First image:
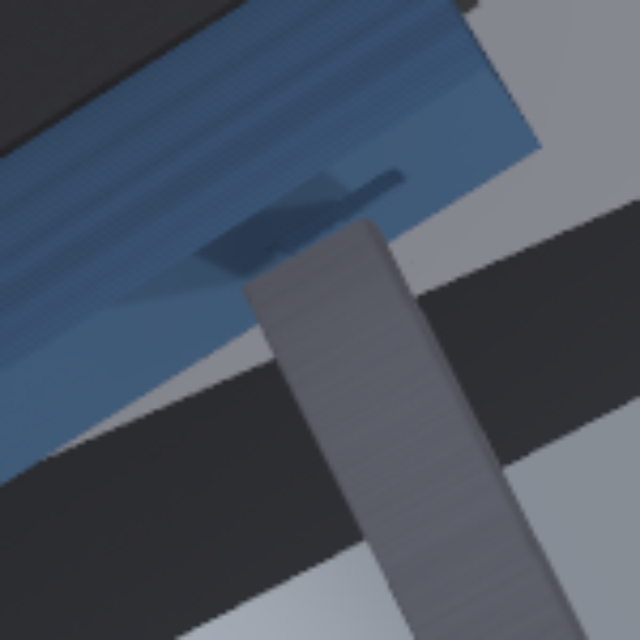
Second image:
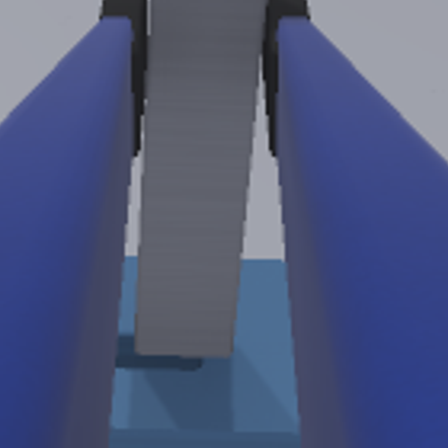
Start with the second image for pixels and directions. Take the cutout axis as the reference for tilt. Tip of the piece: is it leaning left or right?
Left.

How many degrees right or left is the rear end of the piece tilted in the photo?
3° right.

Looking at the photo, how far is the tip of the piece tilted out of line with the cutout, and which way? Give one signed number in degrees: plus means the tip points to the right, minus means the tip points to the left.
-3°

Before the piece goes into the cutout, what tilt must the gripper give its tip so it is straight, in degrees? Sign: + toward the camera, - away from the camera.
+3°

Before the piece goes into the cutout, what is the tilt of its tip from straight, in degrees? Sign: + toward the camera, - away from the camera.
-3°

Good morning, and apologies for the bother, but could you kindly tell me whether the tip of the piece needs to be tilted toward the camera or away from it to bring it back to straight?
Toward

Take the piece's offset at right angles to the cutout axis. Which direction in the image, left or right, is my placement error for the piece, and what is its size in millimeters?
Right, 4.2 mm

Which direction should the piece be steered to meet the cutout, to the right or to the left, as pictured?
It should be steered to the left.
